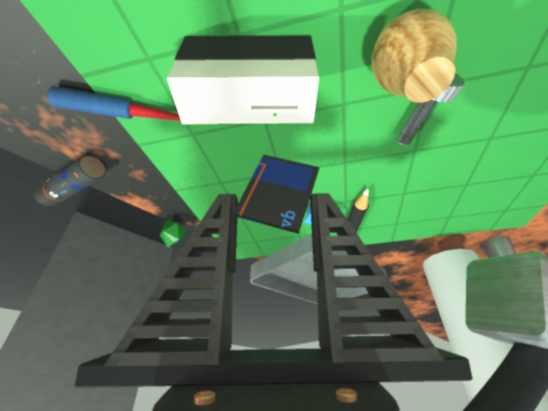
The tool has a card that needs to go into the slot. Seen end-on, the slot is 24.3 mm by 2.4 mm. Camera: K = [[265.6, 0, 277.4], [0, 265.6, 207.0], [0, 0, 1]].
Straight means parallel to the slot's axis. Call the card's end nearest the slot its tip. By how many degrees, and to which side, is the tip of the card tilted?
19° to the right

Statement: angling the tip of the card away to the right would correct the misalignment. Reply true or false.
false

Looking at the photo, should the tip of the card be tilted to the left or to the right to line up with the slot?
To the left.

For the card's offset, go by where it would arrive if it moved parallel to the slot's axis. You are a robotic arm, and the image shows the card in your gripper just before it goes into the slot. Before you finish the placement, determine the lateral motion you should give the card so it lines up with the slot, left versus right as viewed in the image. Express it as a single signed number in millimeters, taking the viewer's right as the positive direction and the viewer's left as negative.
-6.5 mm
